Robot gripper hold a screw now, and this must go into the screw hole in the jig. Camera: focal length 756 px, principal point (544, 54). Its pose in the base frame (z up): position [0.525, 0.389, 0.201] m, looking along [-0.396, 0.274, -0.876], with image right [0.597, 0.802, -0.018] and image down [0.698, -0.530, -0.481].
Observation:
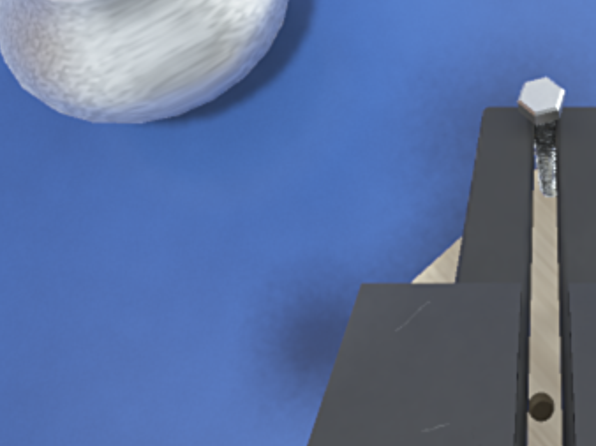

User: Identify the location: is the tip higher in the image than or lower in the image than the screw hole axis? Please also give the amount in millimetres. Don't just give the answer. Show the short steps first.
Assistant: Tip at (550, 188), screw hole at (541, 406)
Gap along the axis ≈ 7.0 mm
Pushed straight in, it lands at (551, 198)
Its miss has a component of 207.8 px up in the image
Scale that way ≈ 4.76 px/mm
Offset = 207.8 / 4.76 = 43.7 mm
So: higher, 43.7 mm

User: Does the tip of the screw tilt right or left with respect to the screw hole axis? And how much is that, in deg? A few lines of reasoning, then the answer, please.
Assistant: Tip at (550, 188)
30 mm back along its center line: (542, 114)
If it were straight, that would be at (548, 136)
The difference has a component of 6.0 px left
At about 5.29 px/mm, that's 6.0 / 5.29 = 1.1 mm
Its back end leans asin(1.1 / 30) = 2° that way, so its tip points right
So: right, 2°

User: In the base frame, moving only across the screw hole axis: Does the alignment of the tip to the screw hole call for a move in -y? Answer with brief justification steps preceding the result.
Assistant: Move right ≈ -2.2 mm, along [0.60, 0.80, 0.00]
Move down in the image ≈ 43.6 mm, along [0.80, -0.60, 0.00]
y: -2.2 × 0.8 + 43.6 × -0.6 = -27.9 mm
So: yes

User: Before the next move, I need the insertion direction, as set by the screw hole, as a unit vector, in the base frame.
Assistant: [0.00, 0.00, -1.00]

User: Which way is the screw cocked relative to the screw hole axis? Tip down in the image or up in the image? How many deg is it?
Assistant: down, 9°

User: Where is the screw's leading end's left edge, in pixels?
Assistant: (539, 188)

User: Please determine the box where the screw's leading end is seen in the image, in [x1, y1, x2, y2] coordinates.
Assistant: [540, 178, 561, 198]

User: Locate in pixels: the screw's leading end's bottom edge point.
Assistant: (550, 198)

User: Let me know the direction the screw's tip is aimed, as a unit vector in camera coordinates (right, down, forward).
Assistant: [0.06, 0.61, 0.79]

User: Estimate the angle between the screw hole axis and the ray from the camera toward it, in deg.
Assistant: 4°

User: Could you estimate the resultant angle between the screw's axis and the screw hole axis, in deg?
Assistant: 9°
